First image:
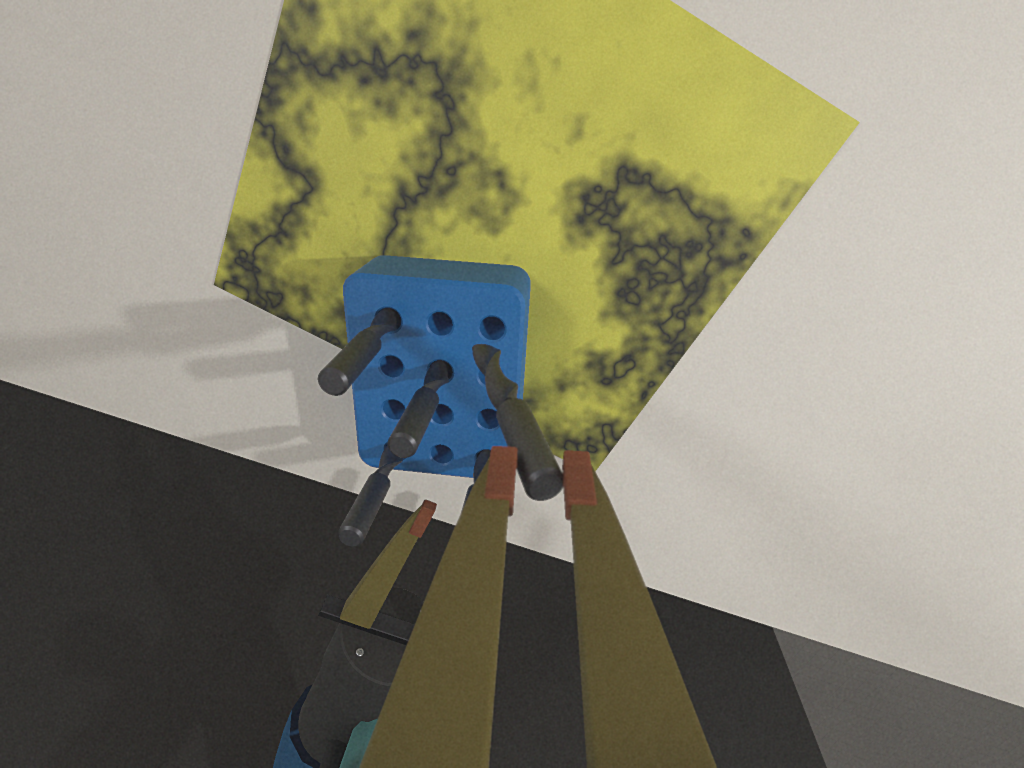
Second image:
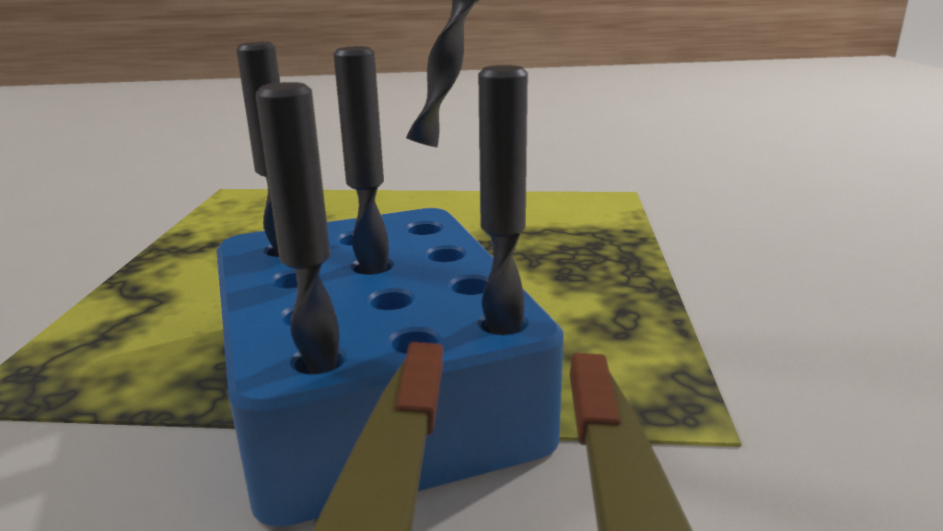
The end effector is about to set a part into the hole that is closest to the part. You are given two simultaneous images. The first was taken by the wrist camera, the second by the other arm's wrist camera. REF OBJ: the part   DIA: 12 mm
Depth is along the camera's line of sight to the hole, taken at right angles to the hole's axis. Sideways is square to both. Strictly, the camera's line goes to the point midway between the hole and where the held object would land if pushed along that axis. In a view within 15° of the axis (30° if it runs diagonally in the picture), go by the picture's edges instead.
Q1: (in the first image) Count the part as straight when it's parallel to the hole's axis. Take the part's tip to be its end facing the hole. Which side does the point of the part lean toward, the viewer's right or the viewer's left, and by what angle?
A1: The viewer's left, 19°
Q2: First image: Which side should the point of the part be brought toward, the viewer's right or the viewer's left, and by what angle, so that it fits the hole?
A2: The viewer's right, 19°
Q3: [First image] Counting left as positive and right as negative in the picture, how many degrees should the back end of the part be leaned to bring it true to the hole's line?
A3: 19°
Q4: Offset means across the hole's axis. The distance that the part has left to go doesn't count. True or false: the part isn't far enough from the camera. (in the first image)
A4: True
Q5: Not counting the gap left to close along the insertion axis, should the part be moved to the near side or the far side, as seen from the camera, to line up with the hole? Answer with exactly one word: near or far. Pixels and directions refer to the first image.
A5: far
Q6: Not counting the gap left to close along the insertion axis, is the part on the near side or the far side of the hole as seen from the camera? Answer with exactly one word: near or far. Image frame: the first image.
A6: near
